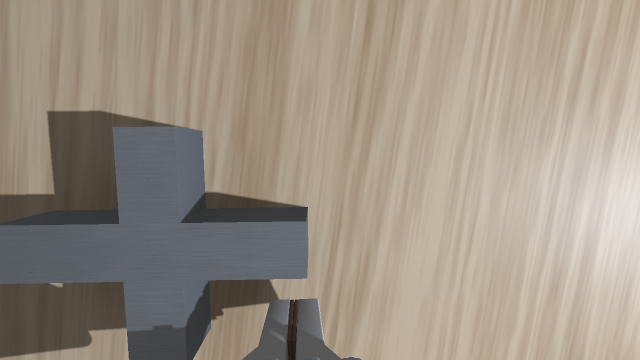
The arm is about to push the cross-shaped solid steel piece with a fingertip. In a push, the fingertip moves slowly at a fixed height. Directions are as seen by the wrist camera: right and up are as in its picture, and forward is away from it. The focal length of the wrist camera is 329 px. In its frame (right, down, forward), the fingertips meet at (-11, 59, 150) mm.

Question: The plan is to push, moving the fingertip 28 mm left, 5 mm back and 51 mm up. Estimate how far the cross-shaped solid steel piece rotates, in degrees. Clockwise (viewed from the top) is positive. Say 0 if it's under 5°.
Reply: -32

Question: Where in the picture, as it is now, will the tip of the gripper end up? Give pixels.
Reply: (230, 198)

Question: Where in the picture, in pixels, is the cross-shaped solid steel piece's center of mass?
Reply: (168, 241)
